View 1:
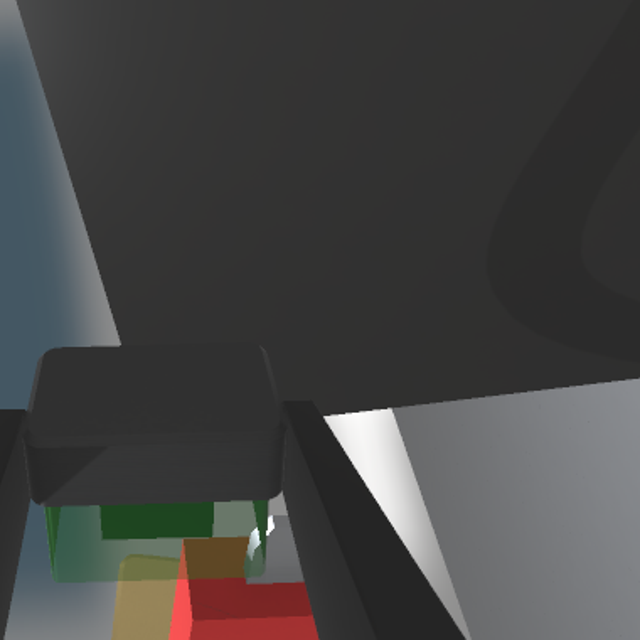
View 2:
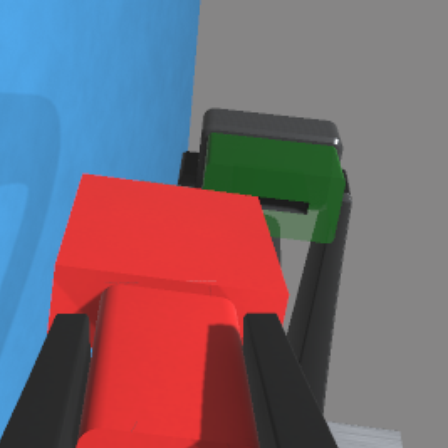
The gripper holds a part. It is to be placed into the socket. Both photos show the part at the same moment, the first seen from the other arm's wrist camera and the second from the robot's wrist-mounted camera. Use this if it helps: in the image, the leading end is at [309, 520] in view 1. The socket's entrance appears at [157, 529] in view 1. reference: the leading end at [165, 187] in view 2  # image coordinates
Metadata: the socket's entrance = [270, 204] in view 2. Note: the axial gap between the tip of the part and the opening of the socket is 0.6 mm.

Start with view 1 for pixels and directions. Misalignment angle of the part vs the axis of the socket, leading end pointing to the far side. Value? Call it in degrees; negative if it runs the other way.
-7
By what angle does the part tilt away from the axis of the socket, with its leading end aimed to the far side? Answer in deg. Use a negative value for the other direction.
-7
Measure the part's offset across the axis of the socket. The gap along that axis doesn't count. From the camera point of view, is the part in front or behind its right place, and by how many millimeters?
Behind, 4.3 mm
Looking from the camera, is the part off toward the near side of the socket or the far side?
Far side
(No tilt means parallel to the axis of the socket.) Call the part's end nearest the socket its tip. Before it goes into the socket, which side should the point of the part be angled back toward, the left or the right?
It should be angled back toward the left.
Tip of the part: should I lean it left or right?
Left.
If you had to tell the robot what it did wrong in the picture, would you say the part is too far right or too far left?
I'd say it's too far right.
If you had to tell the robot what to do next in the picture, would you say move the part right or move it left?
I'd say move it left.
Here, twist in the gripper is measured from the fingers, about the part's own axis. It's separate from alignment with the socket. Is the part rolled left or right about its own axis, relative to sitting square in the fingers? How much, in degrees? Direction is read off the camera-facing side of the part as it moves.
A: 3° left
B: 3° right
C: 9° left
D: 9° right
D
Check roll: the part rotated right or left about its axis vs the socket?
right
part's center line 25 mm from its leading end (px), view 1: [280, 619]
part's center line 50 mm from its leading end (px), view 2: [166, 342]
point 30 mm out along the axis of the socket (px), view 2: [279, 305]
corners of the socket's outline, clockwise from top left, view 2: [233, 193], [309, 202], [307, 214], [232, 205]
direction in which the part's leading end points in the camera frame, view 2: [0.00, -0.27, 0.96]
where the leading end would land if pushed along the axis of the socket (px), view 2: [165, 186]
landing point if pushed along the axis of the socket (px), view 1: [309, 517]
